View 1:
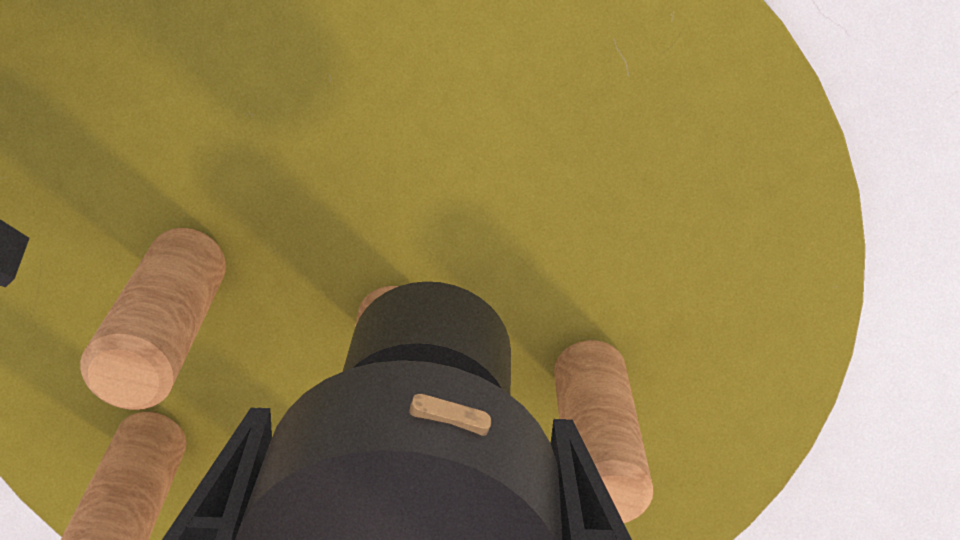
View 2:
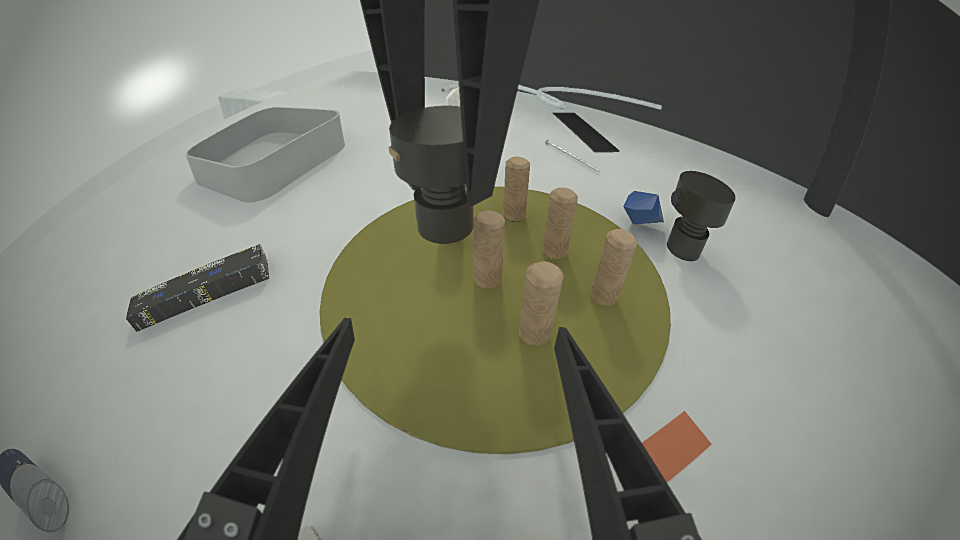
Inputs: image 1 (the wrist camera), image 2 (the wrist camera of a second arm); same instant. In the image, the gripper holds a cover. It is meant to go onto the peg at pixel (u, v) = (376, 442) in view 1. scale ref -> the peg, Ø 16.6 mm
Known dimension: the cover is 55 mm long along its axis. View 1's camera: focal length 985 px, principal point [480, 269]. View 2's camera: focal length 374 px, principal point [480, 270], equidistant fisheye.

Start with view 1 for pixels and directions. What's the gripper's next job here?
Swing the cover's rear end 2.1° to the right, pivoting on its leading end. Shift the cover 8 mm to the left and 22 mm away from the viewer. Then slide it straight on.
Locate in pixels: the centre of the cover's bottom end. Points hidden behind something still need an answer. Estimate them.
[431, 350]
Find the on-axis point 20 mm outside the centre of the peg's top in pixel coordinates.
[365, 518]
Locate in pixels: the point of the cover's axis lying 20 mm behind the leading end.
[421, 418]
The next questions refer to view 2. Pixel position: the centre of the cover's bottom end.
[445, 225]
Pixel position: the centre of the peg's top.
[489, 217]
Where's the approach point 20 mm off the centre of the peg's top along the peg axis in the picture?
[489, 183]
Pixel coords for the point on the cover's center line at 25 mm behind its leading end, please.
[442, 183]
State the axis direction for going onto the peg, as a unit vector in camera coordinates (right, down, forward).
[0.00, 0.73, 0.68]
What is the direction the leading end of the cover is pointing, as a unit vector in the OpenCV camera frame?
[-0.01, 0.70, 0.71]
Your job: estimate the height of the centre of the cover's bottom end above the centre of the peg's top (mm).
1
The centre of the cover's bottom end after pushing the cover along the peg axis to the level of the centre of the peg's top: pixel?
[445, 227]
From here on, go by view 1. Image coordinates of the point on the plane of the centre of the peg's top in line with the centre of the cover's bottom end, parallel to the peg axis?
[431, 348]
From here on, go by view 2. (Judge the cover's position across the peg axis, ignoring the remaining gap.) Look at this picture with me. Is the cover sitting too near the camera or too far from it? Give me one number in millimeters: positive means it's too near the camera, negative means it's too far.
+8 mm
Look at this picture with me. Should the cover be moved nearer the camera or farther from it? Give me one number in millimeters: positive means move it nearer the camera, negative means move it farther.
-8 mm
